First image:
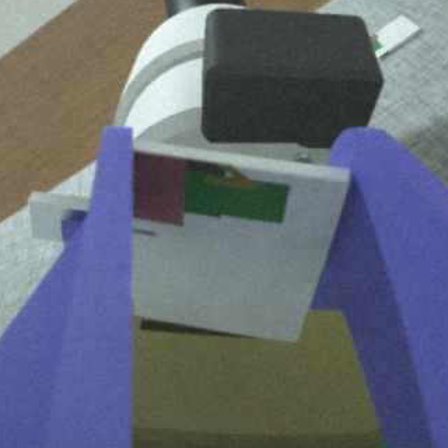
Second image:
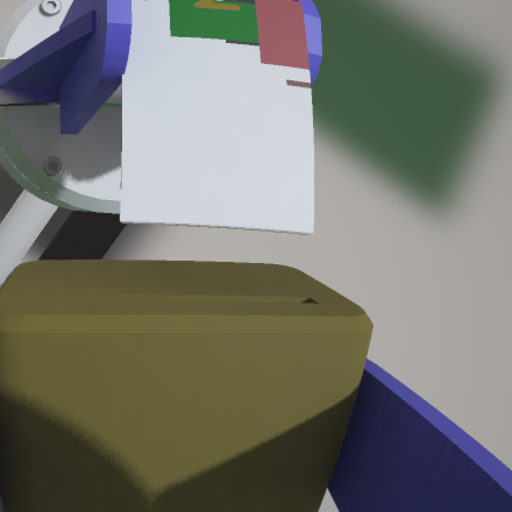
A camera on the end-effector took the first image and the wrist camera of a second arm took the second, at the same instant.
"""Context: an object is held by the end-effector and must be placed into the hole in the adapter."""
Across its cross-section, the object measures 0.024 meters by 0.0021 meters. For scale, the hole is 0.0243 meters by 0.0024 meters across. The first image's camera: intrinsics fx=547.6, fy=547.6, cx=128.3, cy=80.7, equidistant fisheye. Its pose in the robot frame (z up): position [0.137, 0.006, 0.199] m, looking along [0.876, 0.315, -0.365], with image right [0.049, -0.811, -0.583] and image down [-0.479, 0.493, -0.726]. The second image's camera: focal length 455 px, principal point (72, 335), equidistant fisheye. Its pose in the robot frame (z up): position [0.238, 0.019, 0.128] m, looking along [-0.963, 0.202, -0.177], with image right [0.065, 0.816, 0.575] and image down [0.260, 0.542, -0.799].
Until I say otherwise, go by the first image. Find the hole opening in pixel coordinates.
(215, 330)
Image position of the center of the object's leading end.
(216, 325)
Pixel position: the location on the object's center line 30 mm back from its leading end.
(237, 173)
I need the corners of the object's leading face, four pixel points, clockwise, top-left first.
(138, 304), (297, 331), (296, 343), (134, 315)
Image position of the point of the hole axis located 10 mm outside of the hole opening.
(222, 287)
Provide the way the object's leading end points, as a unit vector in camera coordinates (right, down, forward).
[0.03, 0.85, 0.53]
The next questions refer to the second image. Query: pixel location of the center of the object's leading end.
(218, 227)
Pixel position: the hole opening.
(221, 298)
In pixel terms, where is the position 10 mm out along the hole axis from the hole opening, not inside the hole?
(228, 210)
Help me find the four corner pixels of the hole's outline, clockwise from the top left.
(115, 294), (309, 297), (318, 303), (116, 300)
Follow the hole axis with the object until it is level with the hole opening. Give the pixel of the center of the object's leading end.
(214, 285)
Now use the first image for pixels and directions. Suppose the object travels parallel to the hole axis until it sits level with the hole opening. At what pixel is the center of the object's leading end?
(210, 356)
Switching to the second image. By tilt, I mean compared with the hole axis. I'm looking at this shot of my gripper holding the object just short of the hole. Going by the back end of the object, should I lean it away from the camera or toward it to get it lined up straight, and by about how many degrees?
Toward the camera, 10°
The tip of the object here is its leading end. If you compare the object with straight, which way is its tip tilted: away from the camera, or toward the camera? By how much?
Toward the camera, 10 degrees
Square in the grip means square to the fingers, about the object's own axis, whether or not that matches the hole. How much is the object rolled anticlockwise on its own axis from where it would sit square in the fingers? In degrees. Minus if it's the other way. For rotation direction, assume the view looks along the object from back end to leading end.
-16
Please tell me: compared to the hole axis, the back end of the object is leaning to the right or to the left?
Left
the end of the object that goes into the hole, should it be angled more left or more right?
left
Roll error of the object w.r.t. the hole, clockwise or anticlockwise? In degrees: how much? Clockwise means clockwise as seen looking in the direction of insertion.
Clockwise, 8°
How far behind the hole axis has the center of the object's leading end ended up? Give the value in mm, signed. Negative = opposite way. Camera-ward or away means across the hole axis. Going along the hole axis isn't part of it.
5
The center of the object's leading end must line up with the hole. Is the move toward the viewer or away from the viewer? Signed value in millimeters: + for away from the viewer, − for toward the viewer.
-5
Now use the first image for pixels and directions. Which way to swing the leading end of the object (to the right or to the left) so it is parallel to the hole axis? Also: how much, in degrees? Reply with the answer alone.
0°
